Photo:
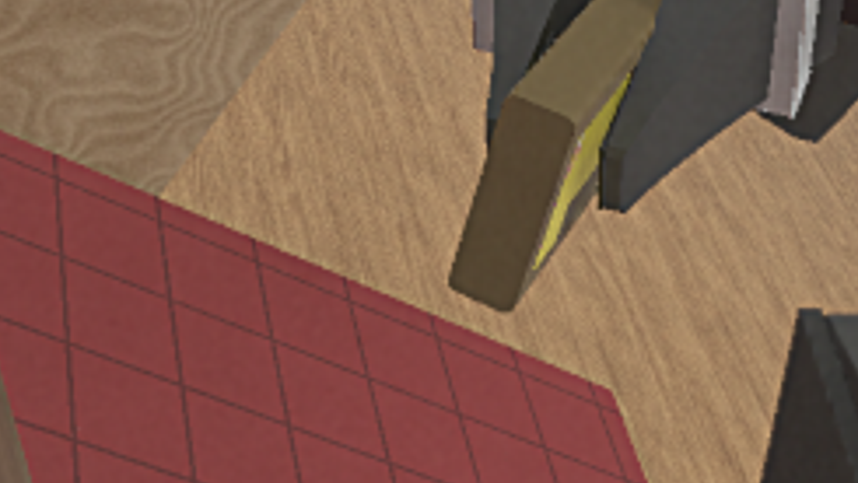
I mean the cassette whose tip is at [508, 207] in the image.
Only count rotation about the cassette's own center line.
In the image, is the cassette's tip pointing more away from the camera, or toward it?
Toward
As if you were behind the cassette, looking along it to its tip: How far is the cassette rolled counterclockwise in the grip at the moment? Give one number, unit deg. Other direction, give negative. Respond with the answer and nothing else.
11
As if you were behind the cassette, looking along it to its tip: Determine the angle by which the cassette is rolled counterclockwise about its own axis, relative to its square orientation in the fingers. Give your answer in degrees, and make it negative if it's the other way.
11
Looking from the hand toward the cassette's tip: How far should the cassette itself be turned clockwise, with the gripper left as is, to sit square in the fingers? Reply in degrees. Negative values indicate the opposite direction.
11
